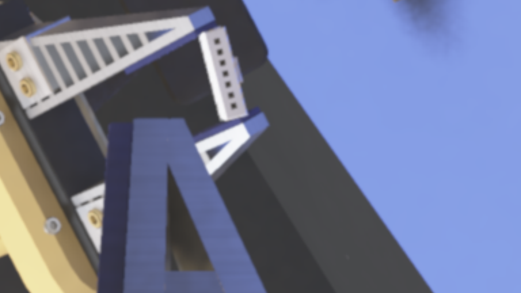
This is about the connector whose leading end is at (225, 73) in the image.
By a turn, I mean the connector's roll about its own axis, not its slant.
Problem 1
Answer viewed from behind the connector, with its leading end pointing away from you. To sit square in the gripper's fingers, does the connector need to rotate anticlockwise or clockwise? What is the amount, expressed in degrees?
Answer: 13 degrees clockwise
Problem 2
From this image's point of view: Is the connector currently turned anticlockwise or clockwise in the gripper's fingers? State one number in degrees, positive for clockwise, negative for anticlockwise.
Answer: 13
